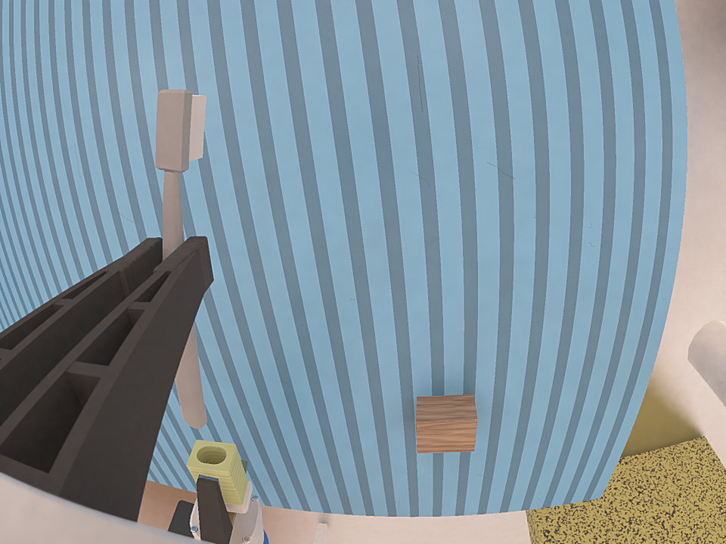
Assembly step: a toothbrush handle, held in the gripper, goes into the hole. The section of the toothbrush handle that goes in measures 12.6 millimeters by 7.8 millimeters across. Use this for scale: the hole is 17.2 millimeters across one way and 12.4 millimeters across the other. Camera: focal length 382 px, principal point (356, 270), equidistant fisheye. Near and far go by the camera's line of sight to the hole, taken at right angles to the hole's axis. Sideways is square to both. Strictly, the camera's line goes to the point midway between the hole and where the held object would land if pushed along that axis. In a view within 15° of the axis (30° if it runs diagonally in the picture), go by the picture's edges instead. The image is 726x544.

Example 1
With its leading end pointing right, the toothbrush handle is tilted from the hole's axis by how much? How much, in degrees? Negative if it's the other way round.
-6
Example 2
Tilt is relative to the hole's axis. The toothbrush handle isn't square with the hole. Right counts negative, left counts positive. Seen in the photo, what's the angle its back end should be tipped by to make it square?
6°
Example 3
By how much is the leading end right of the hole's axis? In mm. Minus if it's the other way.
-2
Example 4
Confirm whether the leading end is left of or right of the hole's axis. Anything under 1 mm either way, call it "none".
left
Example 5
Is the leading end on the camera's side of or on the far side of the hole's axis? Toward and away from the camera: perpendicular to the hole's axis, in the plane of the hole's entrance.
camera's side
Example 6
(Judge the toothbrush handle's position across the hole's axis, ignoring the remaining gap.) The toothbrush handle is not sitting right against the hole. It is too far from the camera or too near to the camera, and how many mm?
Too near to the camera, by 5 mm.
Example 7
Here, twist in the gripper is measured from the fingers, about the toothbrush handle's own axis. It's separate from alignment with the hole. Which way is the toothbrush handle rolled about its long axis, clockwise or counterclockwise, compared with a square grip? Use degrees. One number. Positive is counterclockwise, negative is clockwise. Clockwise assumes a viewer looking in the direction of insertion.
-14
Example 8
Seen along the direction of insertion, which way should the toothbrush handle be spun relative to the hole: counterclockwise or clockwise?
It should be spun counterclockwise.
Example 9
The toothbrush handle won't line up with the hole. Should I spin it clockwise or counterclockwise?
Spin it 14° counterclockwise.
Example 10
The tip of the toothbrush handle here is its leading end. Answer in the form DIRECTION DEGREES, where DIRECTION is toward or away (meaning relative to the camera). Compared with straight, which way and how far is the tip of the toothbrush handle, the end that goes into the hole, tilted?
away 6
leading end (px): (196, 424)
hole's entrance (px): (211, 455)
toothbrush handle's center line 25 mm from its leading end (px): (189, 388)
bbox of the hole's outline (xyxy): [196, 446, 226, 464]
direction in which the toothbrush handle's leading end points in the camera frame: [-0.15, 0.89, 0.44]
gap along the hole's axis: 30 mm
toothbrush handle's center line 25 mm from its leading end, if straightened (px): (182, 385)
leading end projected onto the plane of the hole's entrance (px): (211, 462)
